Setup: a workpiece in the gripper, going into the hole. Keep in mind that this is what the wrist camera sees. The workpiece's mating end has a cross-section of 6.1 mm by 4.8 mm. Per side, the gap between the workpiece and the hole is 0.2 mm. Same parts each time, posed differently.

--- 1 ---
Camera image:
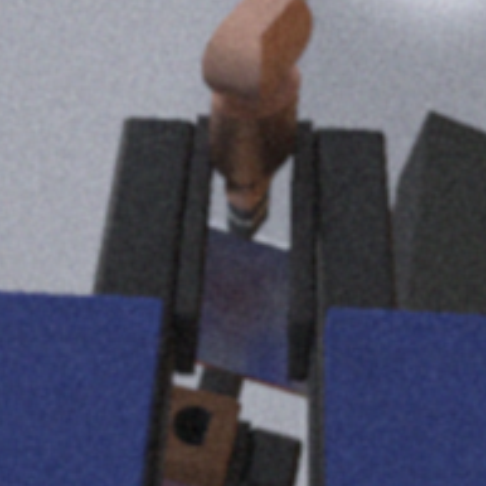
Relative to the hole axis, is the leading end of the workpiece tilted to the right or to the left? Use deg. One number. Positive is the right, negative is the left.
6
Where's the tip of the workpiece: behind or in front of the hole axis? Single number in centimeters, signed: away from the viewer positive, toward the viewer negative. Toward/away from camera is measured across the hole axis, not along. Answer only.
0.54
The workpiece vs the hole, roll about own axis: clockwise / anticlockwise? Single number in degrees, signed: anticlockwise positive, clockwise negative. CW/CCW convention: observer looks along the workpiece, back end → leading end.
-17
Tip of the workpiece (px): (248, 225)
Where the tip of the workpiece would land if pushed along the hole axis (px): (210, 397)
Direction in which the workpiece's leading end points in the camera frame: [-0.05, 0.75, 0.67]

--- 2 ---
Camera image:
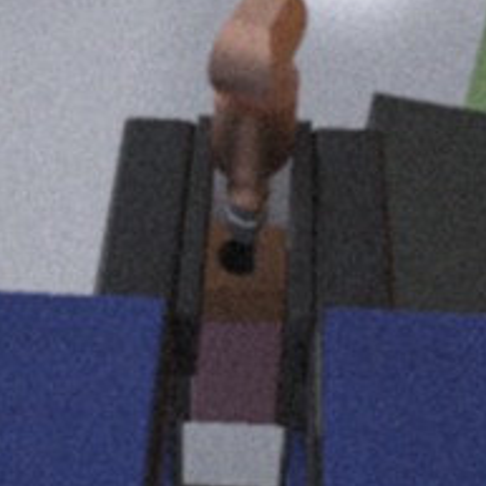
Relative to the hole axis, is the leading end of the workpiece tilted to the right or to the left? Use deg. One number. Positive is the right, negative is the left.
0
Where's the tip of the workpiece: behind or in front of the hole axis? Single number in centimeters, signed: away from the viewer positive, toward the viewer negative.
-0.45
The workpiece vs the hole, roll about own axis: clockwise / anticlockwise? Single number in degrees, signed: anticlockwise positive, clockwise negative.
-18
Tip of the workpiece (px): (249, 226)
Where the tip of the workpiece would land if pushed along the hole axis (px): (246, 281)
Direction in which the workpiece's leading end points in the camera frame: [-0.05, 0.76, 0.65]
